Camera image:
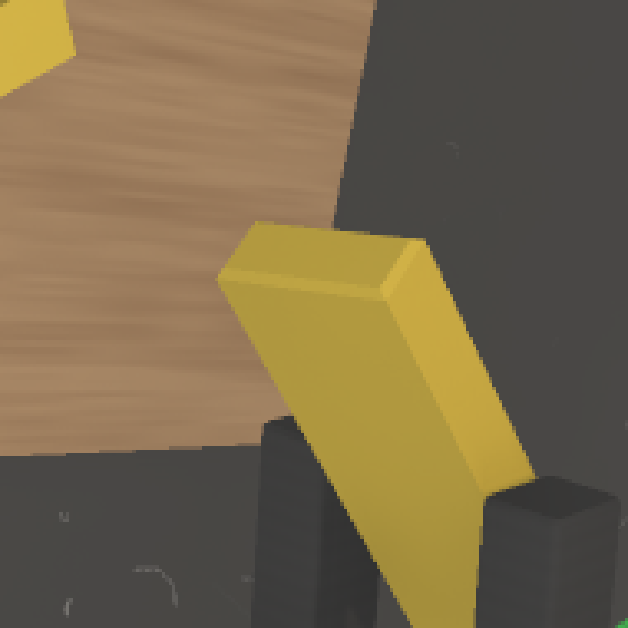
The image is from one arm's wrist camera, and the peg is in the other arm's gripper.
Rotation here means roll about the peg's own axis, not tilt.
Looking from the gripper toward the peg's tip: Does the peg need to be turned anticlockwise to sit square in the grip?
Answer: Yes
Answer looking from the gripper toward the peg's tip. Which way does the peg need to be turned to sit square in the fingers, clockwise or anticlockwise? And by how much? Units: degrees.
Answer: Anticlockwise, 7 deg
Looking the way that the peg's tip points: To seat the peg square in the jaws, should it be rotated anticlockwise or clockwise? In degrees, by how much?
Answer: Anticlockwise, 7 deg
